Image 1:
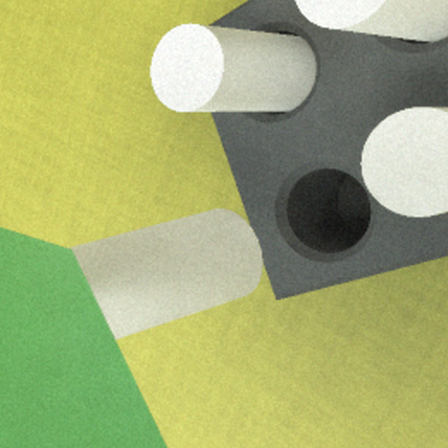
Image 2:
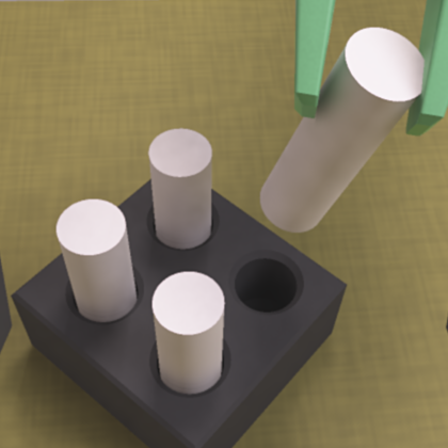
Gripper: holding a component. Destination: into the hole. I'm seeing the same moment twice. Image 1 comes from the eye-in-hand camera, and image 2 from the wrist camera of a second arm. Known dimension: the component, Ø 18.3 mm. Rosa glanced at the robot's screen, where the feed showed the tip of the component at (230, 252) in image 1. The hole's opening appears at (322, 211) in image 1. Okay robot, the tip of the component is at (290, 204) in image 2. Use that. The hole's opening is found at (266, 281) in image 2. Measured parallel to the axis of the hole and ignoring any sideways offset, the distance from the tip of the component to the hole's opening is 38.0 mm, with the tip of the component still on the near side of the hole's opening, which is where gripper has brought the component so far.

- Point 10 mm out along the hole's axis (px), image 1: (301, 215)
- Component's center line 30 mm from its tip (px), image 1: (109, 288)
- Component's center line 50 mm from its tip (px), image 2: (362, 99)
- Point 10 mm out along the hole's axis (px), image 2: (268, 264)
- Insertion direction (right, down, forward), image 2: [-0.07, 0.55, 0.83]
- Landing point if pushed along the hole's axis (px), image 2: (279, 275)
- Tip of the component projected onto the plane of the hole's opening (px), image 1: (322, 232)

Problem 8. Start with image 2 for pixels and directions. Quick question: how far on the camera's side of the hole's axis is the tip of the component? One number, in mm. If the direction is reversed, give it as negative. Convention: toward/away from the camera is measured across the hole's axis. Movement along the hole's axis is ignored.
-3.0

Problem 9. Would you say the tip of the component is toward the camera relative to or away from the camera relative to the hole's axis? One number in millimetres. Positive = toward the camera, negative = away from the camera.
-3.0

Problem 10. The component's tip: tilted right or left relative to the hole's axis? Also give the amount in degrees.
Left, 14 deg

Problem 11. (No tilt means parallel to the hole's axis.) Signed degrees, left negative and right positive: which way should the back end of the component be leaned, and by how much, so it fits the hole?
-14°

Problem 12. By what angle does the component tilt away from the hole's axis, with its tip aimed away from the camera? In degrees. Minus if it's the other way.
6

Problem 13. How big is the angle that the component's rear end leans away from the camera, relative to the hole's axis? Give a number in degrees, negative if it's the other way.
-6
